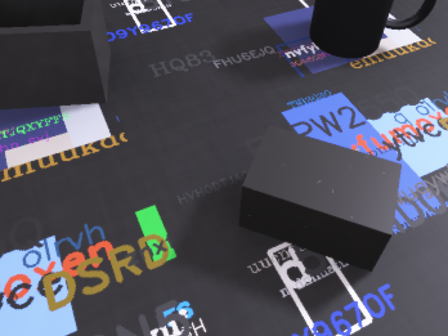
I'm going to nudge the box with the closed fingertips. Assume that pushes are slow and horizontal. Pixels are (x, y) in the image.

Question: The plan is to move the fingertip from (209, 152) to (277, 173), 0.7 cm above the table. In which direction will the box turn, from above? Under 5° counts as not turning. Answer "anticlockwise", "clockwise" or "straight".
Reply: clockwise
